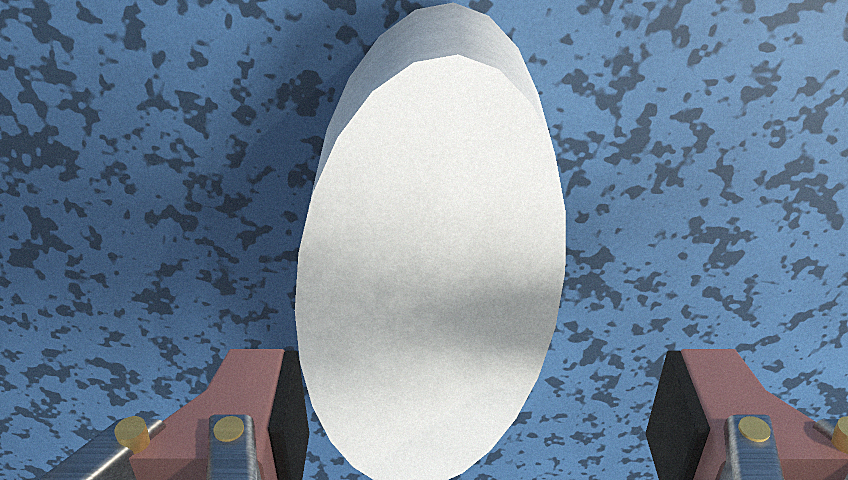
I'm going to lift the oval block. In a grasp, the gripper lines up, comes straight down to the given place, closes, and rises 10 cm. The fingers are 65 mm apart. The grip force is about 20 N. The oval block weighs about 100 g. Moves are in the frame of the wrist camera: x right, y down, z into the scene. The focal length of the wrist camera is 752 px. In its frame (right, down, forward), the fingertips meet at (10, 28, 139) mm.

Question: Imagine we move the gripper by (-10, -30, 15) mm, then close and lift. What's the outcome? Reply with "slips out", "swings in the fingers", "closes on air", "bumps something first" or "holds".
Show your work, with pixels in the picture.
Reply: Open fingertips: (265, 230) and (582, 230)
Their height above the table: 12 mm
Way in: clear.
The fingers overlap it by 12 mm from their tips.
Width at the pads: 52 mm
Once gripped, the pads press on it about 5° from head-on.
Weight: about 100 g
Center of mass: (426, 281), 13 mm horizontally from the middle of where it's gripped
The pads can hold that.
Answer: holds

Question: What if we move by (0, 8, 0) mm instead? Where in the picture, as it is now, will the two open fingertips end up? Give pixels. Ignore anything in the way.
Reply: (304, 435) and (654, 436)
